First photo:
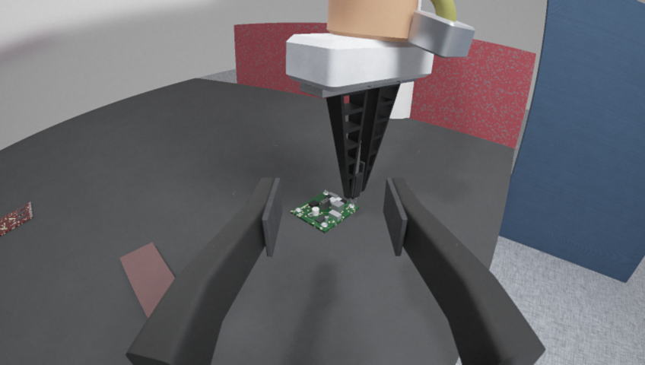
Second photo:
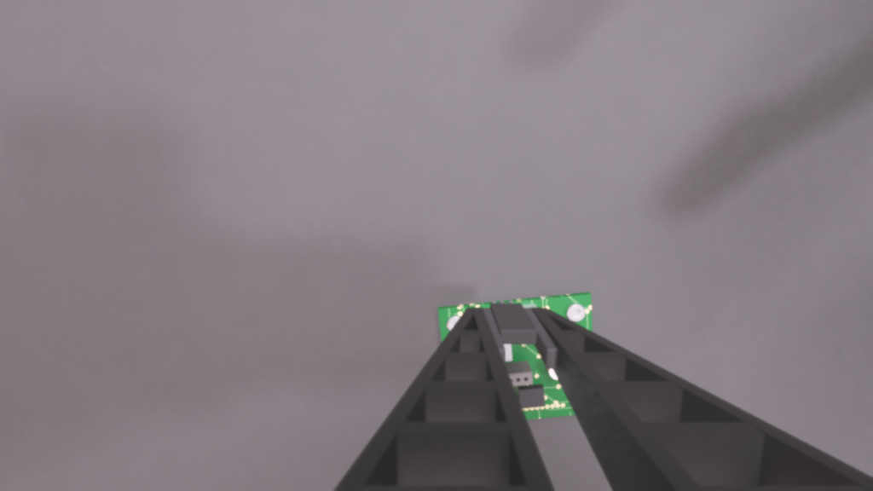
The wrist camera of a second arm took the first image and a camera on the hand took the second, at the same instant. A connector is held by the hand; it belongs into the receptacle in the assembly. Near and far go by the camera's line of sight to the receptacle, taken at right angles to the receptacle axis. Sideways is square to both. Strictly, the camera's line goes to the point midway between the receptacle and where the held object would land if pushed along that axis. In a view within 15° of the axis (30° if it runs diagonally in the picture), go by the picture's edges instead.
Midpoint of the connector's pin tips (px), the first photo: (353, 203)
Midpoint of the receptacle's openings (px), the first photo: (325, 200)
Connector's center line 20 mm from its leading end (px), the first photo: (356, 185)
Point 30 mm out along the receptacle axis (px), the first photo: (326, 172)
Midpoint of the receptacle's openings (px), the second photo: (518, 380)
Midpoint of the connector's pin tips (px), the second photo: (501, 301)
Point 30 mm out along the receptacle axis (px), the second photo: (537, 435)
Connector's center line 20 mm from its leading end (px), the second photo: (511, 322)
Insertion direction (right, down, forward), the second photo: [0.00, -0.21, 0.98]
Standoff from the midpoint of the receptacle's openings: 8 mm
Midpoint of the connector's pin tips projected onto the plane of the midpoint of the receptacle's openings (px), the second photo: (498, 293)
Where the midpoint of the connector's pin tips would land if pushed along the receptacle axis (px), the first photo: (353, 210)
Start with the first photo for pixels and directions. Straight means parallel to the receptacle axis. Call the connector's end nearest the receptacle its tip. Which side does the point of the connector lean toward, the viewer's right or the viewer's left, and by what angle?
The viewer's left, 3.2°
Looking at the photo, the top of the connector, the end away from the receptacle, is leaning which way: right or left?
right
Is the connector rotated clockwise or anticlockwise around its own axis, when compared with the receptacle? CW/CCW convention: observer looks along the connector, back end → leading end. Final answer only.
Clockwise
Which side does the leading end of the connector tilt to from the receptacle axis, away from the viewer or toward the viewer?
Away
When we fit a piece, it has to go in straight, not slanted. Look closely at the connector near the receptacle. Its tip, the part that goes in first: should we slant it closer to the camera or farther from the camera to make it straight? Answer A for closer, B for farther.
A
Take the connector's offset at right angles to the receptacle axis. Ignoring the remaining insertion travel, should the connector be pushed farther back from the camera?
Yes.
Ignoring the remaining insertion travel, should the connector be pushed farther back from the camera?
Yes.
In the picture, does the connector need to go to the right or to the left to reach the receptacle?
It needs to go to the left.
